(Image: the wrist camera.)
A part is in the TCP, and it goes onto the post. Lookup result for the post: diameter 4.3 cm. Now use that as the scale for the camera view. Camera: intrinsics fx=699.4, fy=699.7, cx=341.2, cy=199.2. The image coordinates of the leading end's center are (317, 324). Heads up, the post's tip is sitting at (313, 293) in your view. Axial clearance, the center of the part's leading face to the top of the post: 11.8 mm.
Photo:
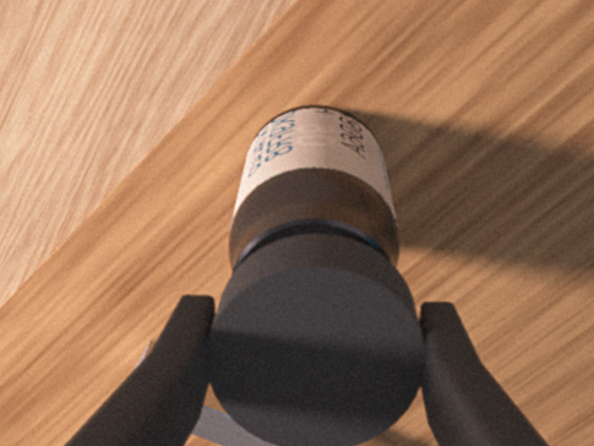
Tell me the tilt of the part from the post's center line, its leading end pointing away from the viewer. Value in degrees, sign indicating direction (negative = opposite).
5

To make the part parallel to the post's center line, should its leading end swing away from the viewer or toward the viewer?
toward

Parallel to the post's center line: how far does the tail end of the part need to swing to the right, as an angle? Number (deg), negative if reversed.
1

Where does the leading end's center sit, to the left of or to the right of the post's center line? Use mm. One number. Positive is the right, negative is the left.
1.0
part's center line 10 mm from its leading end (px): (316, 347)
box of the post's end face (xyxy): [233, 223, 393, 356]
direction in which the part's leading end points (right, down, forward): [-0.01, -0.37, 0.93]
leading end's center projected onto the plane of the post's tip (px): (317, 295)
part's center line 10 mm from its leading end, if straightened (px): (317, 350)
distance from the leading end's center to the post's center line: 1.2 mm
